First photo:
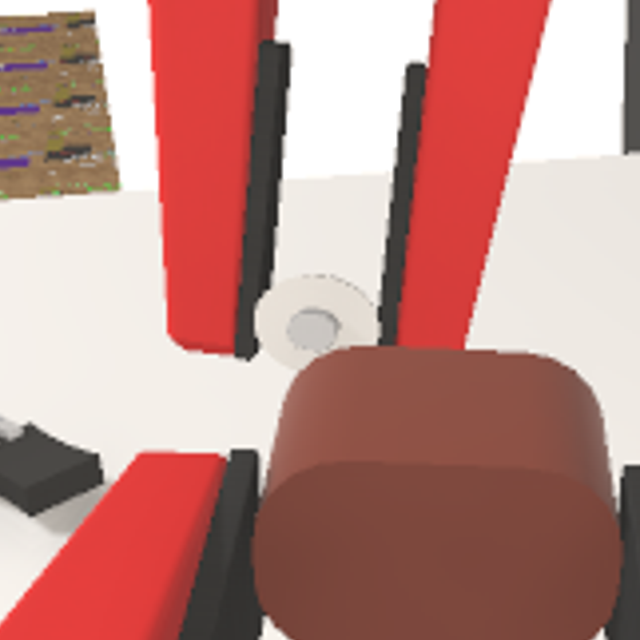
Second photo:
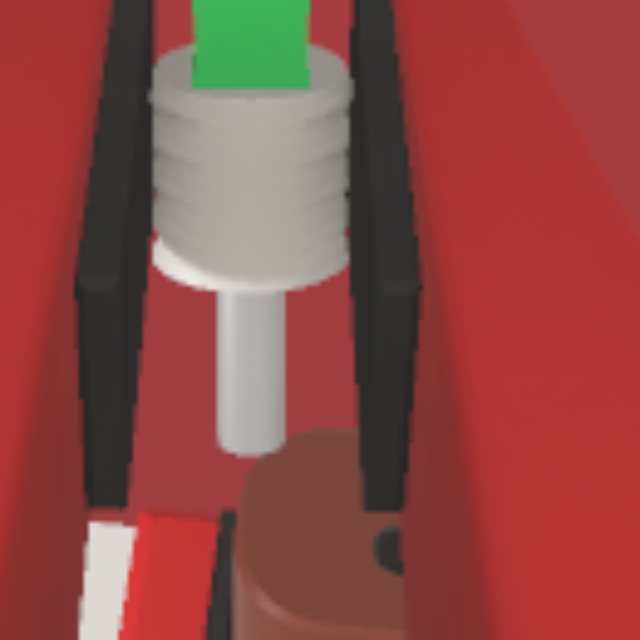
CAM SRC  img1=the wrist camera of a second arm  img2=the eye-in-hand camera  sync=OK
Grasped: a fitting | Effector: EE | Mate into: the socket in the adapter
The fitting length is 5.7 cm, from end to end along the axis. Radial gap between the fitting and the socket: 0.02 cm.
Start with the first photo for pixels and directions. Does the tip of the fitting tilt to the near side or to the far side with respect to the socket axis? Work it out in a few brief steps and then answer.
Tip at (311, 331)
50 mm back along its center line: (326, 314)
If it were straight, that would be at (348, 158)
The difference has a component of 146.6 px to the far side
At about 7.91 px/mm, that's 146.6 / 7.91 = 18.5 mm
Its tail end leans asin(18.5 / 50) = 22° that way, so its tip points to the near side
So: Near side

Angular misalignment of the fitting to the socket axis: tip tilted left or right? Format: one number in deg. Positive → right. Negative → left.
1
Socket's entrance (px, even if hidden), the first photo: (435, 422)
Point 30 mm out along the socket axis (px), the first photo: (441, 285)
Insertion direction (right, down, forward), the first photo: [0.01, 0.57, -0.82]
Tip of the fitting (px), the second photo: (251, 440)
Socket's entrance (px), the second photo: (409, 550)
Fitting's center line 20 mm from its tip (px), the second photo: (251, 176)
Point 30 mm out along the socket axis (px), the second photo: (445, 304)
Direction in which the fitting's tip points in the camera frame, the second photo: [-0.02, 0.89, 0.45]
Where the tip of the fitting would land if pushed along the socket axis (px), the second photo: (249, 550)
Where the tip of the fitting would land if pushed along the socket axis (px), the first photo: (296, 403)
